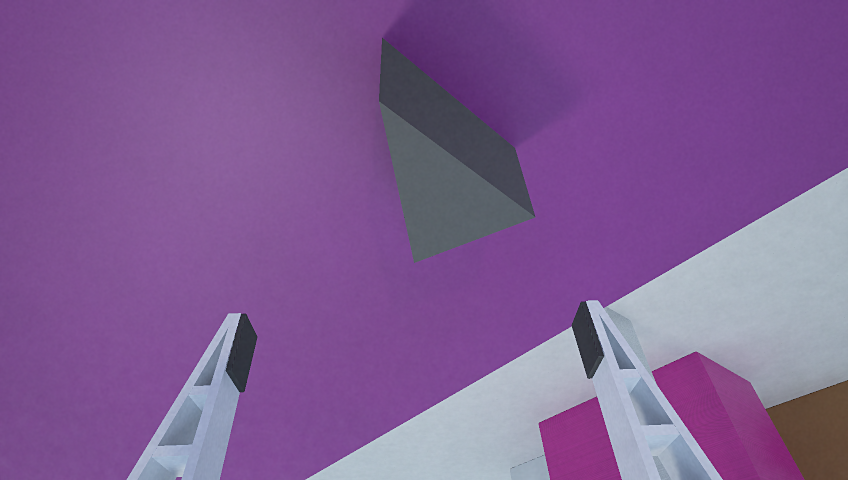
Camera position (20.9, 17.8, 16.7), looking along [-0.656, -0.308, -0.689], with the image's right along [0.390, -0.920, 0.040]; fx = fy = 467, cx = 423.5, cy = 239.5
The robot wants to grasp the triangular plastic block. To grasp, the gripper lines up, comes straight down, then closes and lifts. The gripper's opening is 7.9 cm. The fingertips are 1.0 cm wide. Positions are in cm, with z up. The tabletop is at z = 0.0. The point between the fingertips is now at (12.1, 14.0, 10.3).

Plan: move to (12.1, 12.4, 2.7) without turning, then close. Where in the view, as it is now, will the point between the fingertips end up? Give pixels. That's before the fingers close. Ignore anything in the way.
(447, 154)

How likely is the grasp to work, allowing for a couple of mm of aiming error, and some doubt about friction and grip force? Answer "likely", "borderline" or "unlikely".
likely
